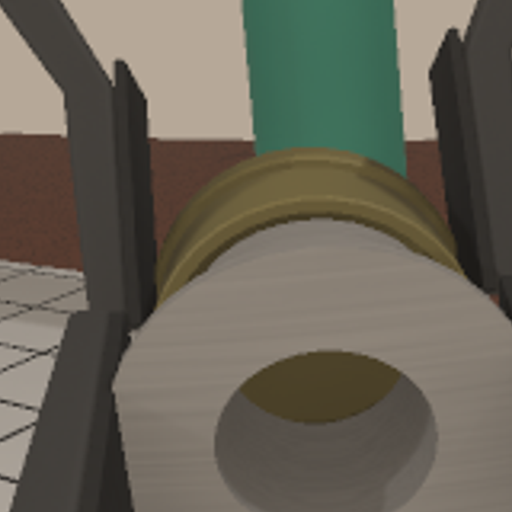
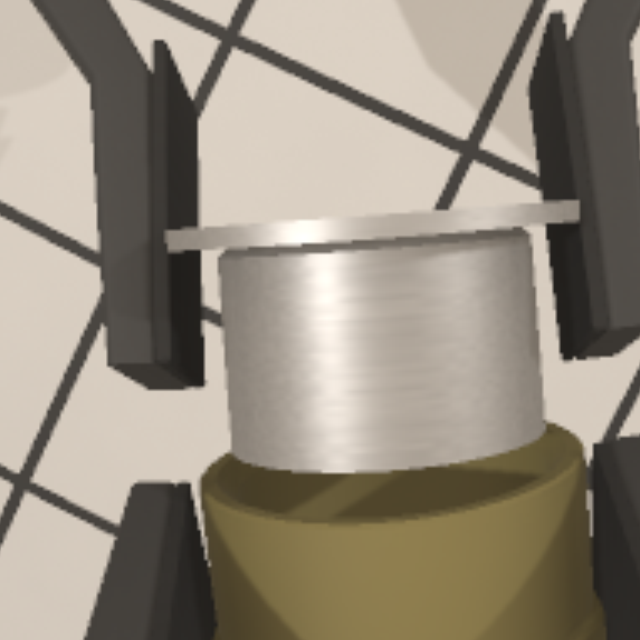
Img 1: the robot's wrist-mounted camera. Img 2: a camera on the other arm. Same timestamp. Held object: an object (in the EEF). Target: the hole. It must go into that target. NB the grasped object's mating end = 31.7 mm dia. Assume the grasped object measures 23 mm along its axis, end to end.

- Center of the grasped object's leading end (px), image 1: [317, 345]
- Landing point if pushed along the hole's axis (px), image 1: [315, 336]
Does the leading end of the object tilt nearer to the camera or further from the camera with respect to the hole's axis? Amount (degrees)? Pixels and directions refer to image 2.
5° nearer
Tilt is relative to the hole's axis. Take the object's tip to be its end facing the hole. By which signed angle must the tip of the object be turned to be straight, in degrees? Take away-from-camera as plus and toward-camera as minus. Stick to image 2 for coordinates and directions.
+5°
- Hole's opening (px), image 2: [391, 459]
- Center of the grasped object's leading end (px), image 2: [388, 439]
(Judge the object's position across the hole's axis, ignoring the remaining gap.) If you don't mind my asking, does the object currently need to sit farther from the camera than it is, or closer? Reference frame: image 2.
farther
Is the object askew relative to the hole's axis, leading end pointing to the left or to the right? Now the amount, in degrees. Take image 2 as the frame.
1° left
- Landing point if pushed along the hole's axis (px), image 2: [391, 467]
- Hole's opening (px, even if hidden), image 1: [317, 356]
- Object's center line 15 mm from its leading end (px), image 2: [377, 295]
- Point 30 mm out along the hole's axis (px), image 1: [334, 469]
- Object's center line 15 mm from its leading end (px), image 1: [322, 407]
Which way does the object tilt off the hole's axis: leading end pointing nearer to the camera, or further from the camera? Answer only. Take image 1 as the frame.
Nearer
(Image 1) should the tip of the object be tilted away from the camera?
yes
